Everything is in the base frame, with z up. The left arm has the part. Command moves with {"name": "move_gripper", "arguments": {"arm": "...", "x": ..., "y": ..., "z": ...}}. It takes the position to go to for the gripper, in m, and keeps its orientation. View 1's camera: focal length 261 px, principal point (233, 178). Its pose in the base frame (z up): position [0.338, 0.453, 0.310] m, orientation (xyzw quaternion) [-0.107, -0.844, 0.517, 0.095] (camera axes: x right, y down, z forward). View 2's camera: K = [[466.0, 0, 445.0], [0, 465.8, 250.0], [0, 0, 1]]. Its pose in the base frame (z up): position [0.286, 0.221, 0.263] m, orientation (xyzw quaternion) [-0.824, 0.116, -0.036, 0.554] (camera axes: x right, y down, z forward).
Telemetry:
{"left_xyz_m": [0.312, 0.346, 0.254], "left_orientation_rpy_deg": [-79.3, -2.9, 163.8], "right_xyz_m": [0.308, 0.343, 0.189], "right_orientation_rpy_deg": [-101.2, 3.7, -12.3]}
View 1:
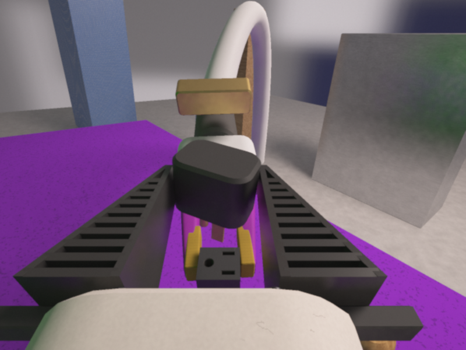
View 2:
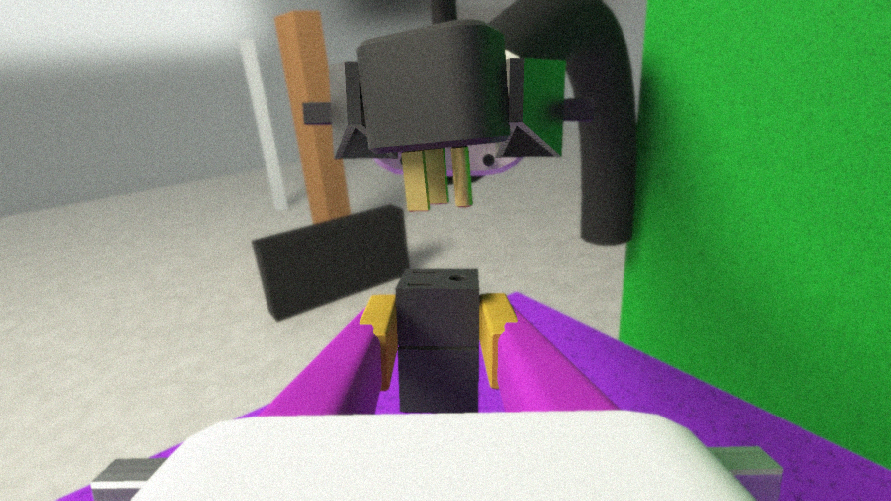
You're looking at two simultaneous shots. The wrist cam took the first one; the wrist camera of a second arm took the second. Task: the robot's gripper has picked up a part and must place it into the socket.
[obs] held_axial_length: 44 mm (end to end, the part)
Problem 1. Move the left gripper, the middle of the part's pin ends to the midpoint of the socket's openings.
{"name": "move_gripper", "arguments": {"arm": "left", "x": 0.309, "y": 0.348, "z": 0.231}}
